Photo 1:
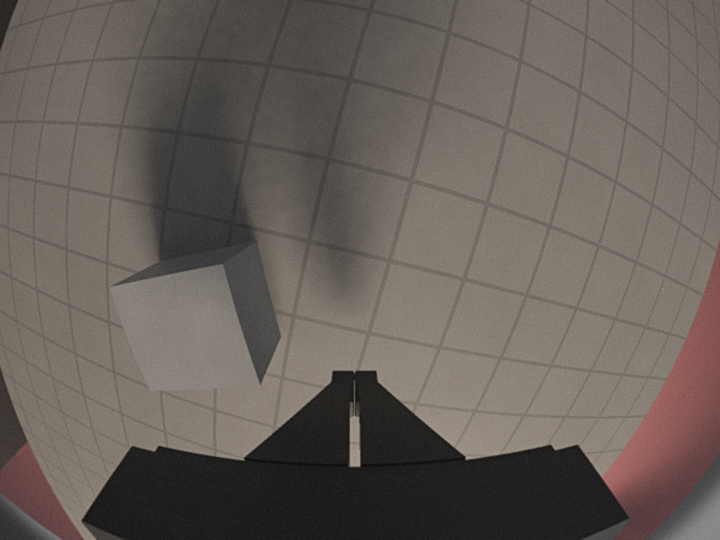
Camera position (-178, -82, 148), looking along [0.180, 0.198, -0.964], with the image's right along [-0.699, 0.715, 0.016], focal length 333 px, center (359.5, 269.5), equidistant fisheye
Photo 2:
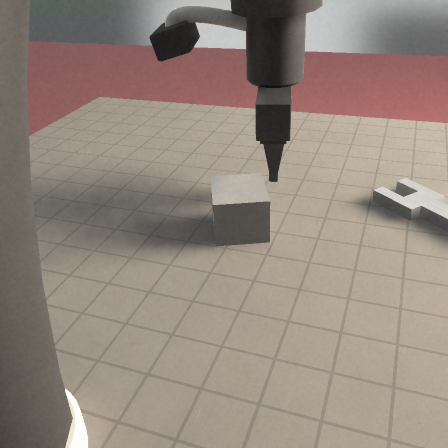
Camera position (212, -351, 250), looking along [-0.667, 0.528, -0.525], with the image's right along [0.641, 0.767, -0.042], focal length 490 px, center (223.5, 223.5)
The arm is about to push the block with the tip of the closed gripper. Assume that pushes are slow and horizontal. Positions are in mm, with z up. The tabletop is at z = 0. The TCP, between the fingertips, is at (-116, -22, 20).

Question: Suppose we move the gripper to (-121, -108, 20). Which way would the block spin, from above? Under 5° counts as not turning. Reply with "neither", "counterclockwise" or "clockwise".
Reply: counterclockwise
